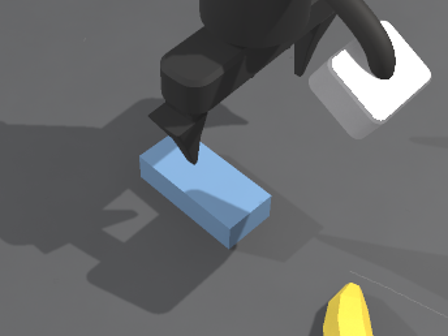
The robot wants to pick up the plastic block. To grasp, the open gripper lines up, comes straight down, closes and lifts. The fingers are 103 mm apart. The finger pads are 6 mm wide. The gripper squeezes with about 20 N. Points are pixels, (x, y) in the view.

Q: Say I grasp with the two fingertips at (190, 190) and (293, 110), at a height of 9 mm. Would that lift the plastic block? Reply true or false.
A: false
